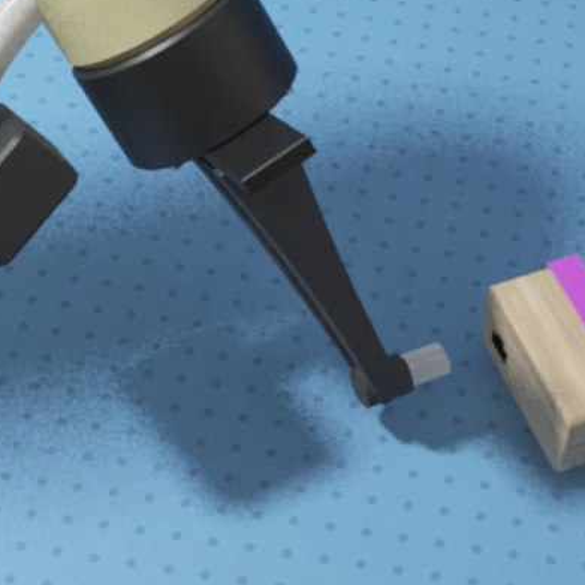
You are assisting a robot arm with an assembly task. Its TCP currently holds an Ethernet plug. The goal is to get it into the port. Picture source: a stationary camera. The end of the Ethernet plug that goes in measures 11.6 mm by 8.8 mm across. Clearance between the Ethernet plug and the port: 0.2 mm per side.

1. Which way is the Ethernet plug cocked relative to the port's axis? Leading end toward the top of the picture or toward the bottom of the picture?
up

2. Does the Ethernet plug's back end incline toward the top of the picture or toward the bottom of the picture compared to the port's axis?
down

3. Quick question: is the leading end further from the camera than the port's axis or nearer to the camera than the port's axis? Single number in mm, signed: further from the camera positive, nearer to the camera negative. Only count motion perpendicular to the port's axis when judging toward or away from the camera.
-3.5

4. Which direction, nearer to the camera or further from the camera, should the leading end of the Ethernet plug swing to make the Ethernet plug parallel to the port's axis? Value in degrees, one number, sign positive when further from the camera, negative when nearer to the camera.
-1

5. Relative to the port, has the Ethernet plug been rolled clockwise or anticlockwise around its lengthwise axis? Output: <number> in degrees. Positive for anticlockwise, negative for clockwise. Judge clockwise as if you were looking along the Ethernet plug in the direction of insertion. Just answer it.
33

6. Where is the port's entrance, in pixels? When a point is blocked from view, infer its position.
(499, 347)

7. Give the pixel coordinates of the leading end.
(443, 358)

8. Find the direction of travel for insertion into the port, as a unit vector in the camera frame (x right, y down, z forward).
[0.92, -0.28, 0.26]

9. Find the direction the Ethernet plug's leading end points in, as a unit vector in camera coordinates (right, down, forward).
[0.91, -0.31, 0.29]

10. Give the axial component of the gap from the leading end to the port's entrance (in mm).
22.2

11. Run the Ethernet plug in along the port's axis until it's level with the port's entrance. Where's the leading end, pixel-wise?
(500, 340)

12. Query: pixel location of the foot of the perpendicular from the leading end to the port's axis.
(442, 365)
